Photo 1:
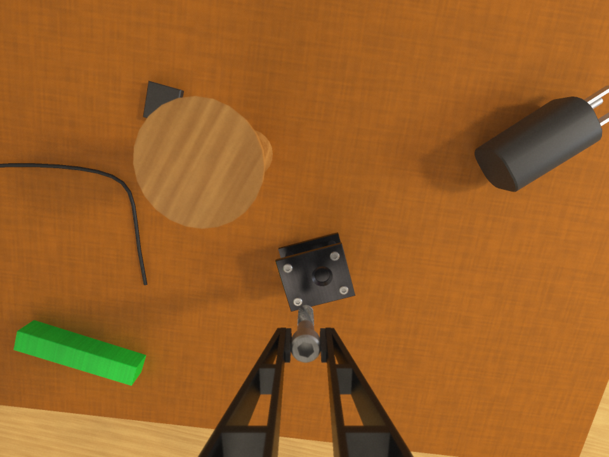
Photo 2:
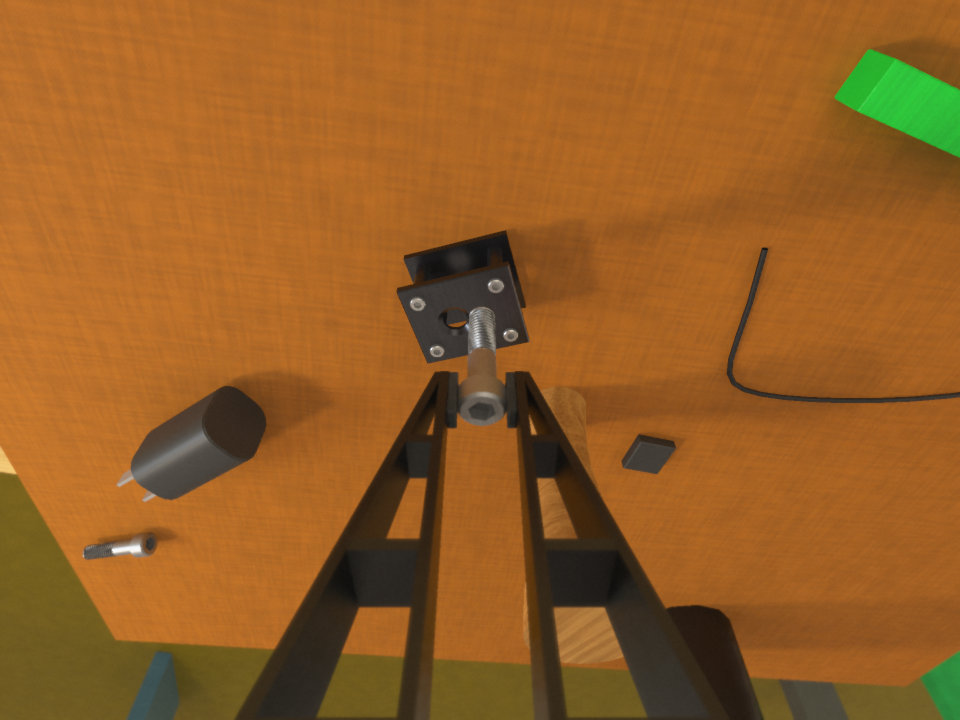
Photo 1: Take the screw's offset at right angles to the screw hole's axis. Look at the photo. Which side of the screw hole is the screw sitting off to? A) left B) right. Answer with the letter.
A

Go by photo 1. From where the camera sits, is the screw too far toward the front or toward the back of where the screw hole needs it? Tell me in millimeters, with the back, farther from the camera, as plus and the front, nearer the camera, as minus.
+12.5 mm

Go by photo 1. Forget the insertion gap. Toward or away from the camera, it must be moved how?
Toward the camera

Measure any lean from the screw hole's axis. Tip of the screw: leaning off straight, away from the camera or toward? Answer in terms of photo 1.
Away

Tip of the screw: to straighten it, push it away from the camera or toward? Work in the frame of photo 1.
Toward
